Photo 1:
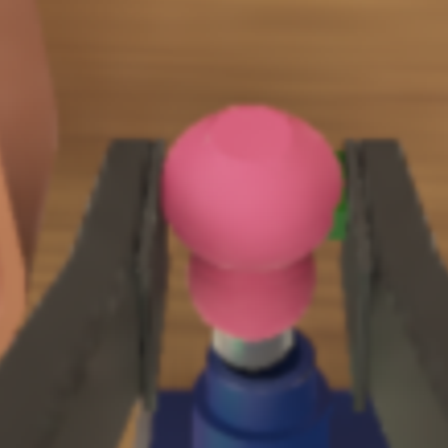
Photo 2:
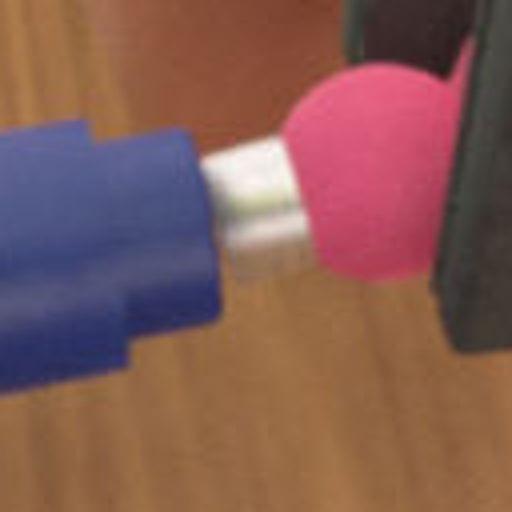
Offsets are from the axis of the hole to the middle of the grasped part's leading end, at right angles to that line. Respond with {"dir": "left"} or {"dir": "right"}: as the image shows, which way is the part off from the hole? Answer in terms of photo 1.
{"dir": "left"}
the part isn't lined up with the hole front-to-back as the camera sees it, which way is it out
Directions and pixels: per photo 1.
back, away from the camera
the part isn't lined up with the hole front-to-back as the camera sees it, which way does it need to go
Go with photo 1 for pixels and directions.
forward, toward the camera
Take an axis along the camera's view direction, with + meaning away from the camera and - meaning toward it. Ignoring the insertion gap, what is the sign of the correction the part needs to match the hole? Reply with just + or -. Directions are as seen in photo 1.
-
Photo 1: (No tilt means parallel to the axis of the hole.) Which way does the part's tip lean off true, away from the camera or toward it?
Away
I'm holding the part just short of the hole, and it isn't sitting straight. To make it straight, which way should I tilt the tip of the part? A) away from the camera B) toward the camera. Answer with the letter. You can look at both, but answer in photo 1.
B
